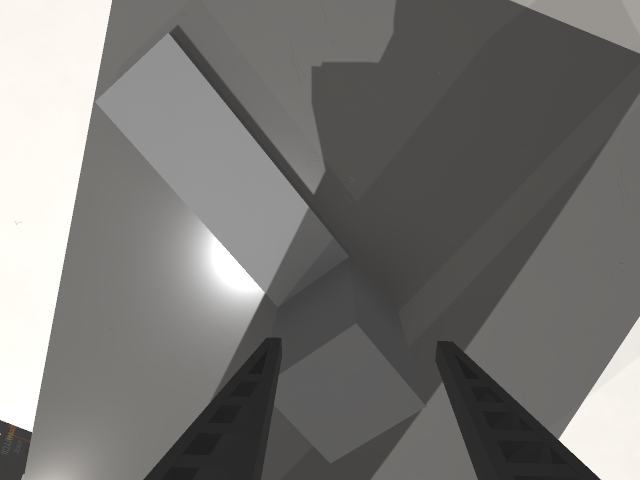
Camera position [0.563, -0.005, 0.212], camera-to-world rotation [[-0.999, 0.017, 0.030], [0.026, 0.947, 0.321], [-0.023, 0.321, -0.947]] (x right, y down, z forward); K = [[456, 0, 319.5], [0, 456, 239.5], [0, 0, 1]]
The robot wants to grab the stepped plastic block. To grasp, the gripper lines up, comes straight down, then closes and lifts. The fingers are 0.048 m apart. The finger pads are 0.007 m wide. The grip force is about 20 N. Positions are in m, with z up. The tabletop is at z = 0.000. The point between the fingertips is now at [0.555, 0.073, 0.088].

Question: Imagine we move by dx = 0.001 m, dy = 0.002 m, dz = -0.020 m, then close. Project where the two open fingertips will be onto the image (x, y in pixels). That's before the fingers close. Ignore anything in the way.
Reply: [285, 320] and [421, 323]

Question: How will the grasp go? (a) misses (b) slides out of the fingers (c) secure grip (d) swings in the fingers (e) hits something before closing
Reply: b

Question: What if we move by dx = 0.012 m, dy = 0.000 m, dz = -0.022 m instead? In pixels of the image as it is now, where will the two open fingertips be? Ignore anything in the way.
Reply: [254, 314] and [388, 317]

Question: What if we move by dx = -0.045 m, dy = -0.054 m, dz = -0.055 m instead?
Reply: [404, 145] and [529, 147]

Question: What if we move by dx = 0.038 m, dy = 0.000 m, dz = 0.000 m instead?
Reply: [161, 348] and [313, 351]

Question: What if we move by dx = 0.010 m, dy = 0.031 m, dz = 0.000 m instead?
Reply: [255, 427] and [399, 431]

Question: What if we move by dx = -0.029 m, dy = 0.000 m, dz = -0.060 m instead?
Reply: [361, 271] and [472, 273]

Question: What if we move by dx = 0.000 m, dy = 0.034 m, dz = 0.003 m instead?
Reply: [286, 441] and [432, 444]

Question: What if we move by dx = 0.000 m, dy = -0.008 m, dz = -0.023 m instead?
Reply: [287, 291] and [423, 293]
